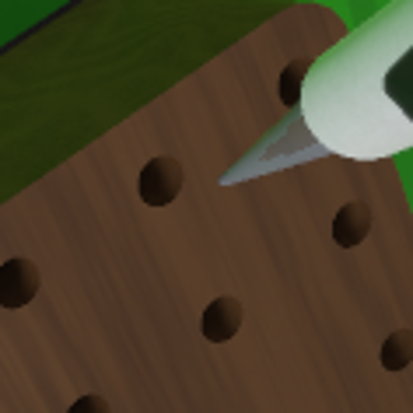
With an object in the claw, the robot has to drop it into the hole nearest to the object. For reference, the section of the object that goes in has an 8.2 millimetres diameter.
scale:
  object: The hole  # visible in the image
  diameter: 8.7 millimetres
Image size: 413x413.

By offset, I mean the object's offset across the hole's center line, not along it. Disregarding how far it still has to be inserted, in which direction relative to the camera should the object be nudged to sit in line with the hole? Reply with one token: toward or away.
away
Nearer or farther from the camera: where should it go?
farther
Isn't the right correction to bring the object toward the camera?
No
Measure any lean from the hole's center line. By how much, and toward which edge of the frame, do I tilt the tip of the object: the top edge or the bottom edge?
12° toward the top edge
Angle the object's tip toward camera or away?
toward
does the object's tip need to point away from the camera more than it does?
no
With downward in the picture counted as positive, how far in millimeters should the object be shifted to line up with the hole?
+3.2 mm
